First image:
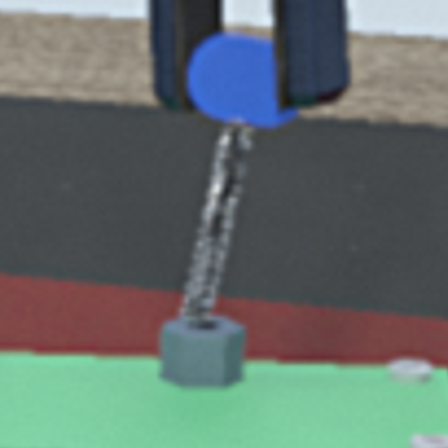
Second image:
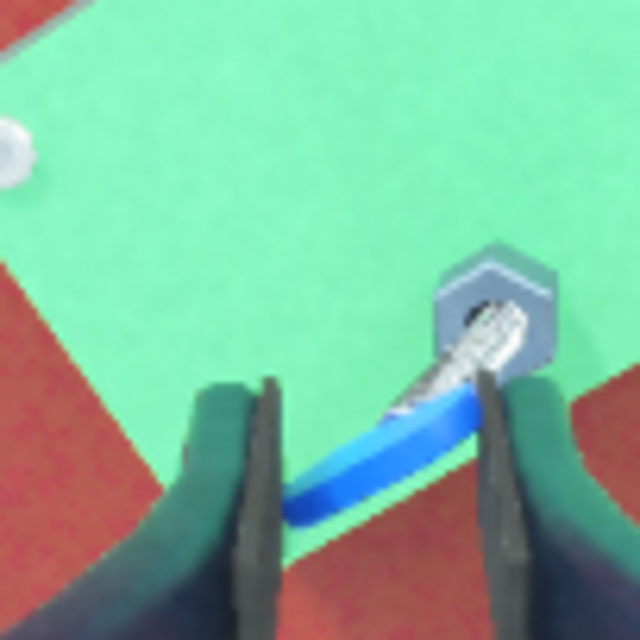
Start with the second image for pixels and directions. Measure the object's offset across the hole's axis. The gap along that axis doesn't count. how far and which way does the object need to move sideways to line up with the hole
0.8 mm left
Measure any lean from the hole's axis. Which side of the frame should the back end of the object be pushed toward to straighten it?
Right
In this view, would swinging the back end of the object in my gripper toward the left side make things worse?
Yes
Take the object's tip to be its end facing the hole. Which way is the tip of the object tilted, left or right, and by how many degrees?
Right, 10 degrees
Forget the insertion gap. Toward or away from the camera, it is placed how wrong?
Too much toward the camera
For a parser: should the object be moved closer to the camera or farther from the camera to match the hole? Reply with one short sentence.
It should be moved farther from the camera.
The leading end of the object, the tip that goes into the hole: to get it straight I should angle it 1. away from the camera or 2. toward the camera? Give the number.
1
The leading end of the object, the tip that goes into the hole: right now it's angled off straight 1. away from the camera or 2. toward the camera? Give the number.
2
